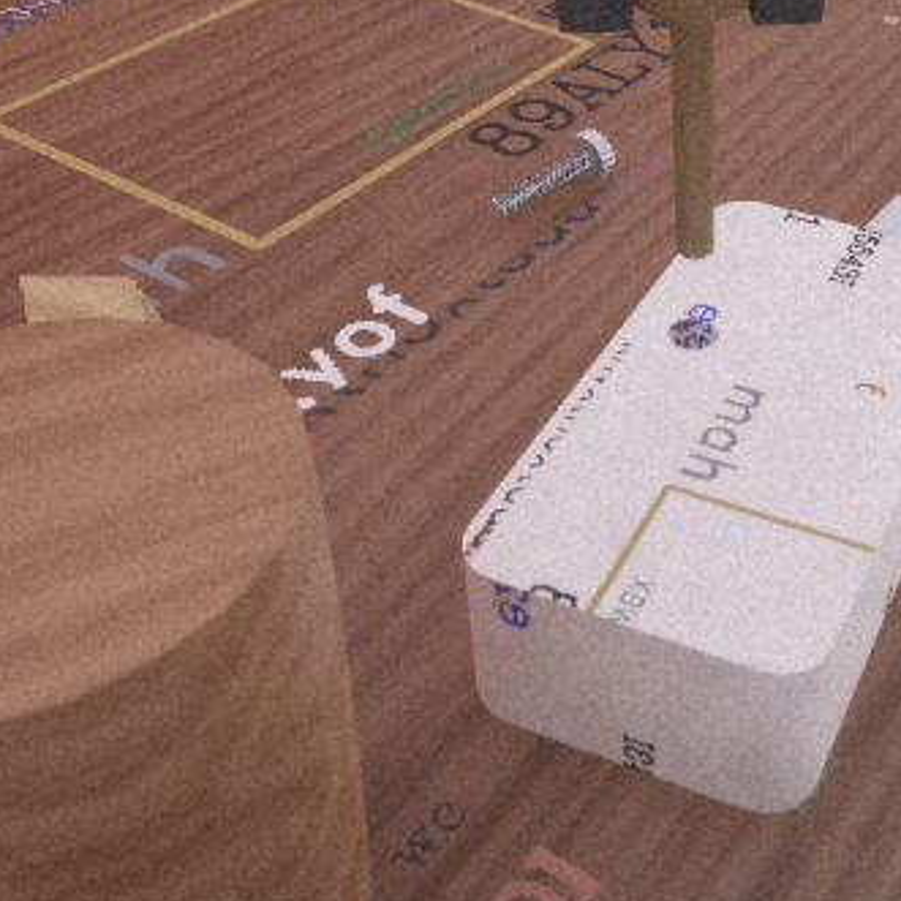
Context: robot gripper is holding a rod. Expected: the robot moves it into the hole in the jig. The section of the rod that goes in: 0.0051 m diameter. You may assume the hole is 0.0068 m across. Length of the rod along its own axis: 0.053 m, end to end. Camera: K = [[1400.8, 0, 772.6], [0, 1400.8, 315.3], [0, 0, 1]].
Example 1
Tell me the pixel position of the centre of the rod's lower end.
[695, 249]
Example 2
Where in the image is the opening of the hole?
[692, 332]
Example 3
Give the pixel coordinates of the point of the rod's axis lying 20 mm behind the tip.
[693, 113]
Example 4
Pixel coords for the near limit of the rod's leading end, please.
[695, 260]
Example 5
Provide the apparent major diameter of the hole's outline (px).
50
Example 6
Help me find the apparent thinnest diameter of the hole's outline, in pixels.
31
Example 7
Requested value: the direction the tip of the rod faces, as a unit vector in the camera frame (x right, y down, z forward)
[-0.02, 0.79, 0.61]
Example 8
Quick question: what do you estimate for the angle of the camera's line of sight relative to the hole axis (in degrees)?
52
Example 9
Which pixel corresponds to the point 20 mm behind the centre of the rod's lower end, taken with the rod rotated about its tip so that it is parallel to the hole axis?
[699, 113]
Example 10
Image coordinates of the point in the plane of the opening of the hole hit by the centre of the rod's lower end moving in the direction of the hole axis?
[693, 334]
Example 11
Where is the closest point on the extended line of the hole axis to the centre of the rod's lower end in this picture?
[694, 247]
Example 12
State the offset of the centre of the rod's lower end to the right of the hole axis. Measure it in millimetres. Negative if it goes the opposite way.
0.1
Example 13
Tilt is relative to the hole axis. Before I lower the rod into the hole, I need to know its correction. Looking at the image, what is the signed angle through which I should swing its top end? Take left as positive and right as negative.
-2°
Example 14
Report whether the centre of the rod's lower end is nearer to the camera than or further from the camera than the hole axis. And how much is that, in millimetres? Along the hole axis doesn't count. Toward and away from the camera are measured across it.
0.4 mm nearer
